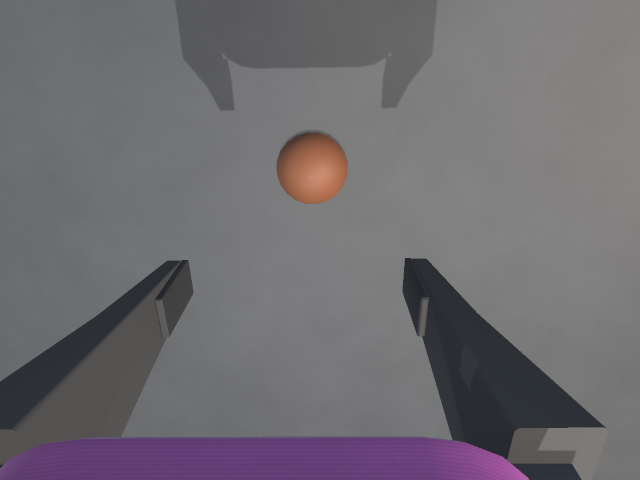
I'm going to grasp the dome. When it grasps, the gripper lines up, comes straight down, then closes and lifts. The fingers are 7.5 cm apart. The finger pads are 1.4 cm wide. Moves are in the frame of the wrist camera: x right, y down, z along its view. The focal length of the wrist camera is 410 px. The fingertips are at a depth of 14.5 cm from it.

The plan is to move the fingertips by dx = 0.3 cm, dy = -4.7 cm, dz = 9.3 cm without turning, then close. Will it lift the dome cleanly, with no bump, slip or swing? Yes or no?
No
